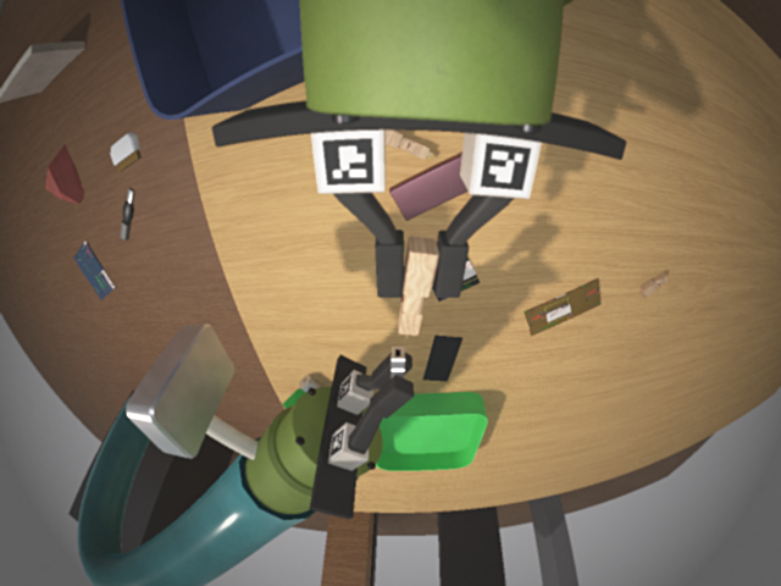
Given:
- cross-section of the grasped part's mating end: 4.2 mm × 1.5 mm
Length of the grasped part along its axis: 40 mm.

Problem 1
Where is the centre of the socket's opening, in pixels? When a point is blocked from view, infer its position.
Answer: (398, 352)
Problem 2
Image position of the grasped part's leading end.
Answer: (406, 335)
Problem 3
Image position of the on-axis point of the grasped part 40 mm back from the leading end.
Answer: (423, 245)
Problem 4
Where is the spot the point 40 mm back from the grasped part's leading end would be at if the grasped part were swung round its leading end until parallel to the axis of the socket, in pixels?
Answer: (409, 240)
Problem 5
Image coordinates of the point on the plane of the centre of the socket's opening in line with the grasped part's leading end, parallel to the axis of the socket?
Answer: (405, 354)
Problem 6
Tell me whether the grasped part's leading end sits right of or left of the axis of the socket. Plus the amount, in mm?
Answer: Right, 3.2 mm
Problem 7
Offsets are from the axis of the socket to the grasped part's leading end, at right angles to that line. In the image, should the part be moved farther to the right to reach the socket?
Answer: No
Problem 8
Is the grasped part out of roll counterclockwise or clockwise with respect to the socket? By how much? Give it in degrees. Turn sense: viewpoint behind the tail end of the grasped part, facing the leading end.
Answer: Can't tell exactly from this view: probably between 31 deg clockwise and 11 deg counterclockwise. I'd look again from closer, or from another side.
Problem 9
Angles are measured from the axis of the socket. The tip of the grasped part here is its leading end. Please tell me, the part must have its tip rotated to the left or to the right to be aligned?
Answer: To the right.
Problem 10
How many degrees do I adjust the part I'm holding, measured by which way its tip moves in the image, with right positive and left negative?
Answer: 6°
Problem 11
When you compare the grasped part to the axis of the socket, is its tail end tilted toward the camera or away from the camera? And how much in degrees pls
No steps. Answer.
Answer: Toward, 4 deg
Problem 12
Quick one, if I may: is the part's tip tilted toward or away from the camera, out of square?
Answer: Away
